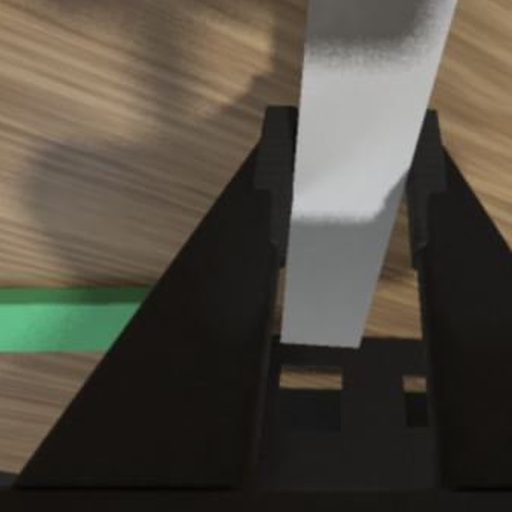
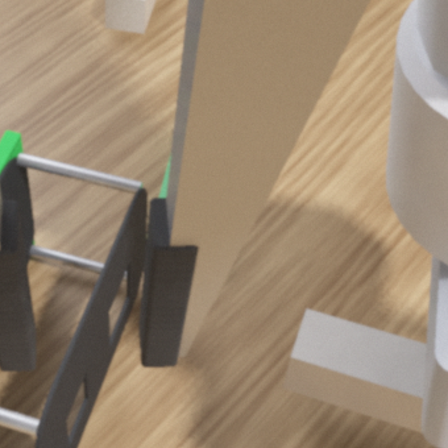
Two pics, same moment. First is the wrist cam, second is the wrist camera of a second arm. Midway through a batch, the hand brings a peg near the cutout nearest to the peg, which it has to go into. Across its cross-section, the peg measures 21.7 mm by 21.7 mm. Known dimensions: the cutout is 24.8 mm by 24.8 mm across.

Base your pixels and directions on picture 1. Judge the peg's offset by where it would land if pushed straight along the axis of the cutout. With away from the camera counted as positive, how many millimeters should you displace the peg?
5.8 mm

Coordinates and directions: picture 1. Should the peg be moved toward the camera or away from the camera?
away from the camera

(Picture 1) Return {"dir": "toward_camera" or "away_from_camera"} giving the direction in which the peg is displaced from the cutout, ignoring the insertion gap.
{"dir": "toward_camera"}

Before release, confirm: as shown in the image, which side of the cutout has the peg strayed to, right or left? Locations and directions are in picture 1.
Right

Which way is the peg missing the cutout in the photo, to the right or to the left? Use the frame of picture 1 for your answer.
It's missing it to the right.

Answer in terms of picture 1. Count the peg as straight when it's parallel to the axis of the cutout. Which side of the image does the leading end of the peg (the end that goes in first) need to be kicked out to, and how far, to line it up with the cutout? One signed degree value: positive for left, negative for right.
-3°

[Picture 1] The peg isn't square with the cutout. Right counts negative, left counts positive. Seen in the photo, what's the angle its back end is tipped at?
-3°
